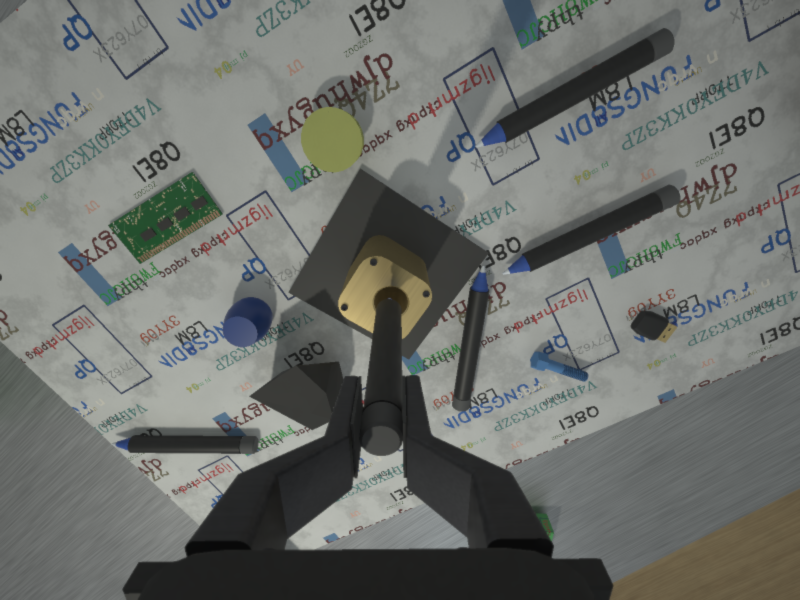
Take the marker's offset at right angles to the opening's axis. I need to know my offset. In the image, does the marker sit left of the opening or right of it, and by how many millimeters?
Left of it, 0.9 mm
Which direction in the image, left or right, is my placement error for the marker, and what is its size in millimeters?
Left, 0.9 mm
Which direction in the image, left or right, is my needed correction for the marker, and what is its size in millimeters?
Right, 0.9 mm
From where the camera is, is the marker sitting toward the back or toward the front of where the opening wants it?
front
